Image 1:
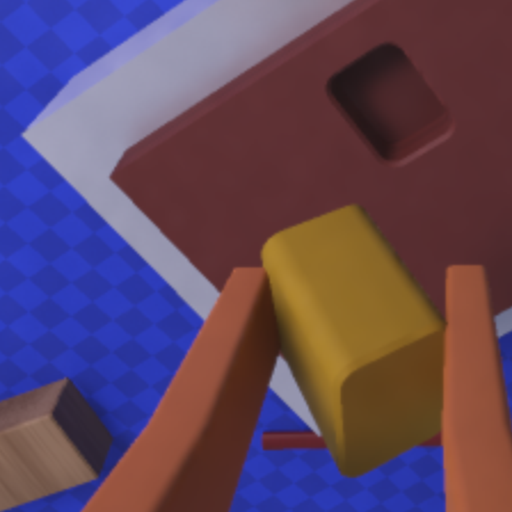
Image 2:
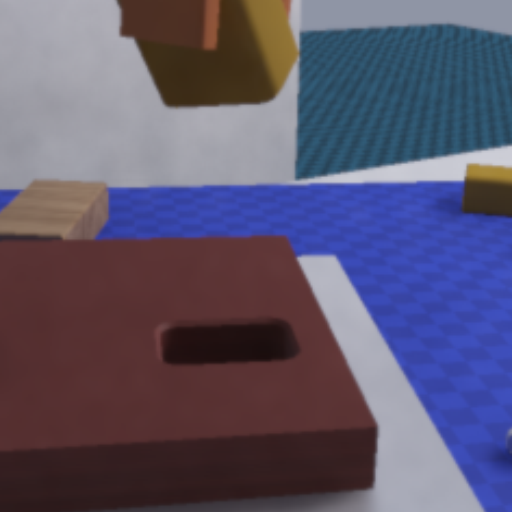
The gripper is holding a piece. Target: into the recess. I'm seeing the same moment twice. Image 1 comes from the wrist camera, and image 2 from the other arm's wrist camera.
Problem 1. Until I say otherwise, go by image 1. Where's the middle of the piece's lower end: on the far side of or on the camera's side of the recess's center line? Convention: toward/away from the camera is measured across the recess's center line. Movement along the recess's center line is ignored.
Far side
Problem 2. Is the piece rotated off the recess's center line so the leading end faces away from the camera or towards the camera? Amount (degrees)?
8° towards
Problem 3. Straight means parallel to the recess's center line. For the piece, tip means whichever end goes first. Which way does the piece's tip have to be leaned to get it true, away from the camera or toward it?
Away
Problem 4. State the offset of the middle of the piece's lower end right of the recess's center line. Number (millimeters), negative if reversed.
-12.6
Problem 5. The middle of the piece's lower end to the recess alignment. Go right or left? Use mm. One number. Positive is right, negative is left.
12.6
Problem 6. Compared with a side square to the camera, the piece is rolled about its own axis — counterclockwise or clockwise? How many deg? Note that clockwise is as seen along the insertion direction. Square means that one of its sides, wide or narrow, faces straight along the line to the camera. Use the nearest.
17° clockwise
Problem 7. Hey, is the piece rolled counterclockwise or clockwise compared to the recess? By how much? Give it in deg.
31° clockwise
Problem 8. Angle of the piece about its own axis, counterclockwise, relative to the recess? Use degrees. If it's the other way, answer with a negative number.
-31
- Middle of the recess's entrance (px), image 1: (391, 106)
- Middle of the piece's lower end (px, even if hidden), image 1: (317, 272)
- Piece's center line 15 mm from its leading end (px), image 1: (358, 341)
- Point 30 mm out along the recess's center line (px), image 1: (395, 180)
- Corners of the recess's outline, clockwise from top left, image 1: (323, 85), (394, 39), (458, 127), (389, 169)
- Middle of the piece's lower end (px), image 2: (232, 80)
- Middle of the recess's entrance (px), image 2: (226, 339)
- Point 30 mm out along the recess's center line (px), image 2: (227, 190)
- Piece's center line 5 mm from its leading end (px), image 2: (223, 58)
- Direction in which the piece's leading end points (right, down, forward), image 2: [0.25, 0.69, 0.68]
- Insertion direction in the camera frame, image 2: [-0.05, 0.92, 0.38]
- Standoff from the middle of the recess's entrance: 47.2 mm
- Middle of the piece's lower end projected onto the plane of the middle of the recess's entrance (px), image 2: (230, 310)
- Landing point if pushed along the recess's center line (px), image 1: (332, 132)
